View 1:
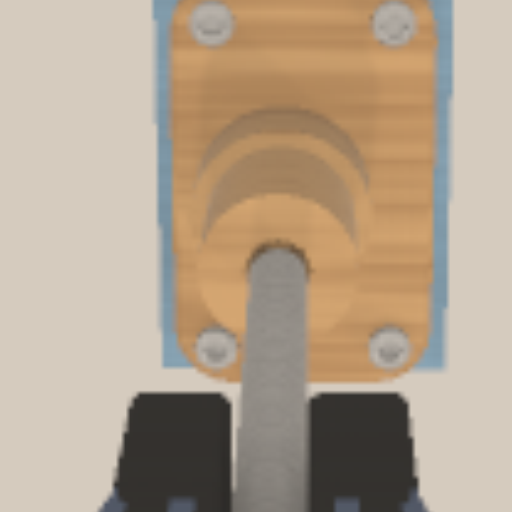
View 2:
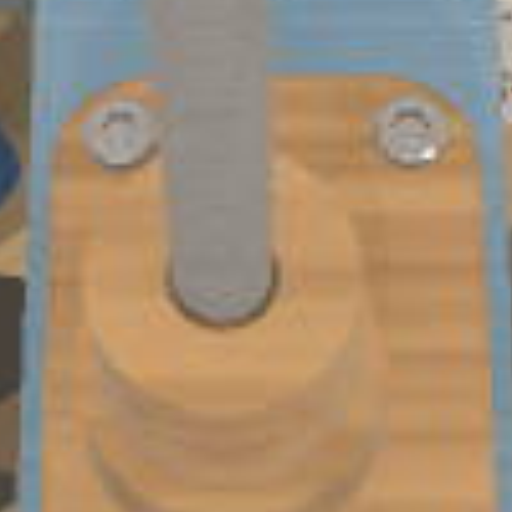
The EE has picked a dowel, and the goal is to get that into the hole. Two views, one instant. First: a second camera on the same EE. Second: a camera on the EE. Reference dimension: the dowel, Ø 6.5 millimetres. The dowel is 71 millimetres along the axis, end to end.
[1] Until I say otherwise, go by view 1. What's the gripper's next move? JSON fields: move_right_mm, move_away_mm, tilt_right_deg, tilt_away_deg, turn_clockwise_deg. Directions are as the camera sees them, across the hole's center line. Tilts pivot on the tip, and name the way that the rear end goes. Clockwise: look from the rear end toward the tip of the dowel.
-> {"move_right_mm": 0.0, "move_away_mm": -0.2, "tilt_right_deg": 0, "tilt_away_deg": 0, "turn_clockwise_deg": 0}
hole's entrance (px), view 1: (278, 271)
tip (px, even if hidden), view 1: (277, 274)
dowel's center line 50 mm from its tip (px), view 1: (270, 466)
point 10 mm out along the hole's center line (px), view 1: (276, 302)
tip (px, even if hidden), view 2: (222, 275)
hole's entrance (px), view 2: (222, 275)
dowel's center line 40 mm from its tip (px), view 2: (208, 24)
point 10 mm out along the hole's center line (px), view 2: (218, 221)
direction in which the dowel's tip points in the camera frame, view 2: [0.02, 0.48, 0.88]
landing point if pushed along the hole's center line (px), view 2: (222, 277)
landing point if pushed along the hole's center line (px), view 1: (278, 273)
